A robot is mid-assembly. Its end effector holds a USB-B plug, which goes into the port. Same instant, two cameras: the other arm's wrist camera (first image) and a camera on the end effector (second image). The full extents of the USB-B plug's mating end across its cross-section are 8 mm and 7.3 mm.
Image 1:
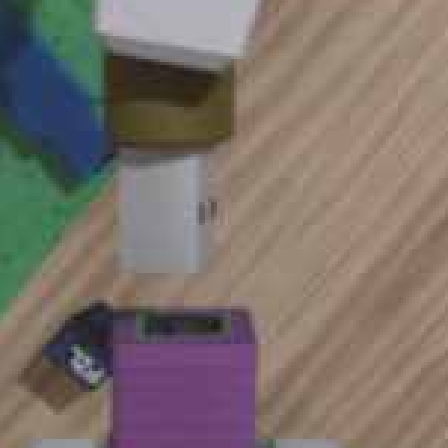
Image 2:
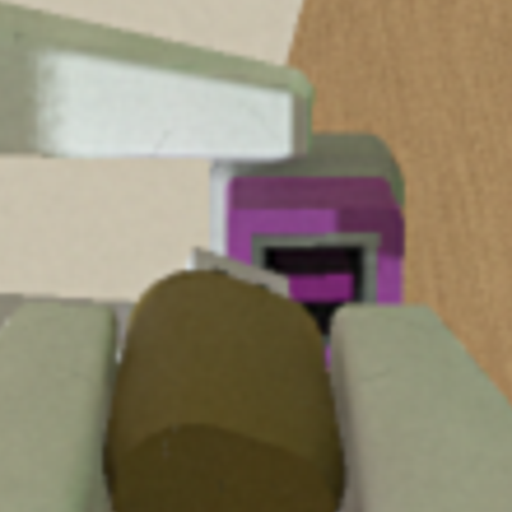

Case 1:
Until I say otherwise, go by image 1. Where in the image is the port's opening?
(183, 324)
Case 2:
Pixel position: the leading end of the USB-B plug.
(170, 267)
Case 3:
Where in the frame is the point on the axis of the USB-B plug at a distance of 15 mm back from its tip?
(170, 110)
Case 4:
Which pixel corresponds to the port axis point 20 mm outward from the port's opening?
(183, 132)
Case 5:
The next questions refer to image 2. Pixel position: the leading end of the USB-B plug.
(225, 301)
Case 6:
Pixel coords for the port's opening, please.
(314, 290)
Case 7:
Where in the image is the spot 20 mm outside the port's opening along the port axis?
(327, 363)
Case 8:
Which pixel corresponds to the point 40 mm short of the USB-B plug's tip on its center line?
(224, 492)
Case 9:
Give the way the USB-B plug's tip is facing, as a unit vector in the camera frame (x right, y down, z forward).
[0.02, -0.08, 1.00]
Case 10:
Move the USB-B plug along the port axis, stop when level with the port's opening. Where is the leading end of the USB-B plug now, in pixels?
(225, 276)
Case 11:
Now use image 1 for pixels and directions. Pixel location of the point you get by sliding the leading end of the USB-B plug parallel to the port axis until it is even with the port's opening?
(171, 345)
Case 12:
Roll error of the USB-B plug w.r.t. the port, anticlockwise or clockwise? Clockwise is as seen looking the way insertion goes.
Clockwise
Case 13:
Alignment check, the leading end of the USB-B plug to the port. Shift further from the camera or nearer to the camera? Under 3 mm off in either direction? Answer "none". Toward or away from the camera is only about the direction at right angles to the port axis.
Further
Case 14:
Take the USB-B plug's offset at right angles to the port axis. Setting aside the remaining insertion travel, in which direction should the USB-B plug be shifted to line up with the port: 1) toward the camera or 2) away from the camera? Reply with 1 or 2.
2
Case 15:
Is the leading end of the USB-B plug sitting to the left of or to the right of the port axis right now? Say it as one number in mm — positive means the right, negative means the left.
-1.3
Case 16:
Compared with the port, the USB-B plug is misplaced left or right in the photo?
Left
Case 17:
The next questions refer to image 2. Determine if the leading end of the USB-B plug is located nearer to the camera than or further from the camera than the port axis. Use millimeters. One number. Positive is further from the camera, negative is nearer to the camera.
-2.0
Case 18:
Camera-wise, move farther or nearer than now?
Farther
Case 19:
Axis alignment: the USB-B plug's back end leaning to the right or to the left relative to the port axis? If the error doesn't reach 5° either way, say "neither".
neither
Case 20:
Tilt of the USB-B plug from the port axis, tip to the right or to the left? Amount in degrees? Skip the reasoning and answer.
0°
